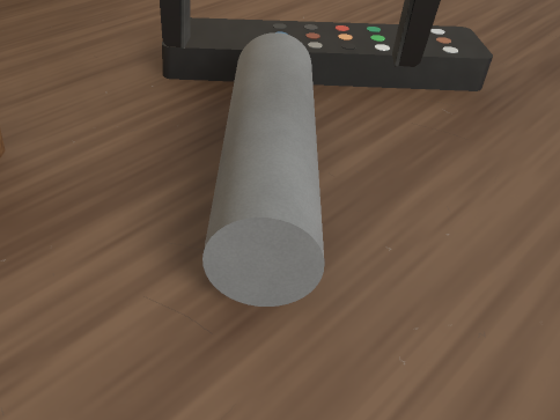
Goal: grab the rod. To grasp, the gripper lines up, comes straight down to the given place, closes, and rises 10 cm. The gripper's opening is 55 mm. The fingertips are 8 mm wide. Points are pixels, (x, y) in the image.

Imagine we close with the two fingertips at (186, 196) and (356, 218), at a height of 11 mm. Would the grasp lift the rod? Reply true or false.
true
